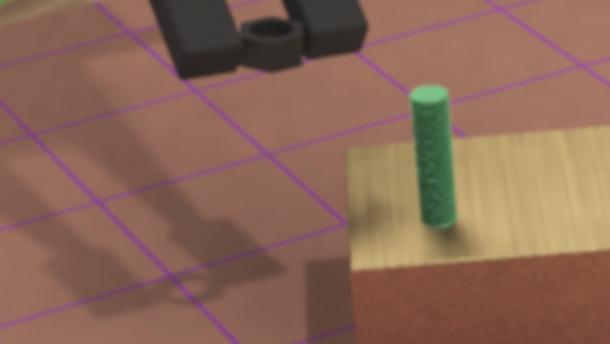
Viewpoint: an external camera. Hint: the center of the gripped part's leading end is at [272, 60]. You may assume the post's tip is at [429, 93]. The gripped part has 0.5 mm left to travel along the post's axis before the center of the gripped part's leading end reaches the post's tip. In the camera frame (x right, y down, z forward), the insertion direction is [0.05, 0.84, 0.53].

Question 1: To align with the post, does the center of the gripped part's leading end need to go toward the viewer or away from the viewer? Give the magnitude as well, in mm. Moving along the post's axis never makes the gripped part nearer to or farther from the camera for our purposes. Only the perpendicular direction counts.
toward, 15.6 mm

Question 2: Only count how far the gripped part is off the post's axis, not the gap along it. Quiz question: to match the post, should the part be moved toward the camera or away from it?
Toward it

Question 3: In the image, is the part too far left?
Yes

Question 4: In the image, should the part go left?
No

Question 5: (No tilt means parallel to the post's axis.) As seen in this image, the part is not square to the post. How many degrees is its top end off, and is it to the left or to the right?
4 degrees, to the right

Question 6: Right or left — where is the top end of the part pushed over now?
It is pushed over to the right.
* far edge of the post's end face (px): [427, 85]
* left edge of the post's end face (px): [409, 94]
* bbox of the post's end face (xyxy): [409, 85, 448, 101]
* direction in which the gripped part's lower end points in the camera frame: [-0.02, 0.86, 0.51]
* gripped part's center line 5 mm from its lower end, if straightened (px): [268, 30]
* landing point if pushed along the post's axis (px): [272, 63]
